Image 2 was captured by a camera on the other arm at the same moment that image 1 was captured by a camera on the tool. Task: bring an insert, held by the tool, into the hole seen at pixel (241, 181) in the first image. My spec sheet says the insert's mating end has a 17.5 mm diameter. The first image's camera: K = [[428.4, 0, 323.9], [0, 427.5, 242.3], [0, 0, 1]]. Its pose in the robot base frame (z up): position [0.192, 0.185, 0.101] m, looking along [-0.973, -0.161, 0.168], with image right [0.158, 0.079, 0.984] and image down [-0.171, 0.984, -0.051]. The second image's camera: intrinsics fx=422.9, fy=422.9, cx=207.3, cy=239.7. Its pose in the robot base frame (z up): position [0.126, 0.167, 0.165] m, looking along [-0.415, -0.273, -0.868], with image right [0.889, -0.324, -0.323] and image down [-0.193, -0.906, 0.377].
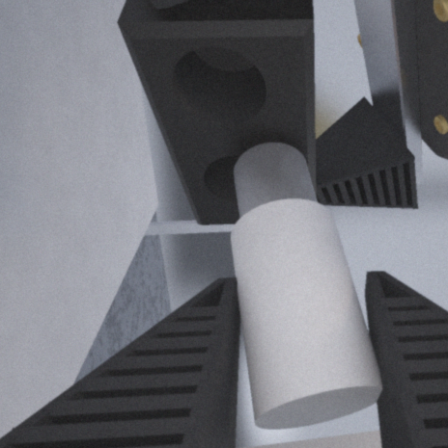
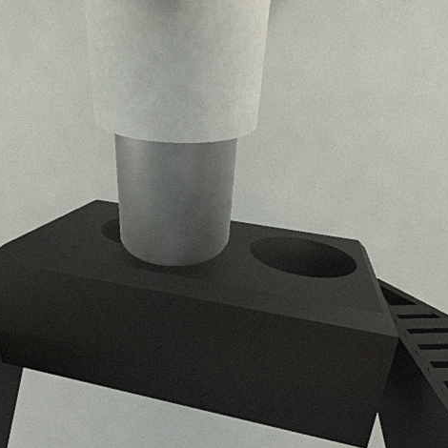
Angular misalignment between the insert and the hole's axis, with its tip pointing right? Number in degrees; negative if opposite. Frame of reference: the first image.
-10

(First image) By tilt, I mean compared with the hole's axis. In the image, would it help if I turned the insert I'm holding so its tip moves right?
Yes

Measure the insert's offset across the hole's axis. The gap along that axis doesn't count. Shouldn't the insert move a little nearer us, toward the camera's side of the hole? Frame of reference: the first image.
No
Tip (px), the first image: [270, 168]
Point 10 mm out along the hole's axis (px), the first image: [238, 212]
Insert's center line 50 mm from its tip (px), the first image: [313, 371]
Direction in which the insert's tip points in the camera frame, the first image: [-0.22, -0.81, 0.54]
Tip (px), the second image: [175, 238]
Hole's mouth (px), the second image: [152, 230]
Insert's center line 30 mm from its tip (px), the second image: [178, 35]
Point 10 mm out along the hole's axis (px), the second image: [154, 177]
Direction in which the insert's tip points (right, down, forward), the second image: [-0.05, 0.87, 0.50]
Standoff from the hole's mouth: 2.2 mm
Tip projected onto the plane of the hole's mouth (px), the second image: [174, 250]
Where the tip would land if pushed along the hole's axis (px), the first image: [270, 161]

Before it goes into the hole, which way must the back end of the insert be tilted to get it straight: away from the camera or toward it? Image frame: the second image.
The back end must be tilted 10° away from the camera.

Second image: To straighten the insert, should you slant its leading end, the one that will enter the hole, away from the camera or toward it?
toward

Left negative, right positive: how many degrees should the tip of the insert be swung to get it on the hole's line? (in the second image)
-3°
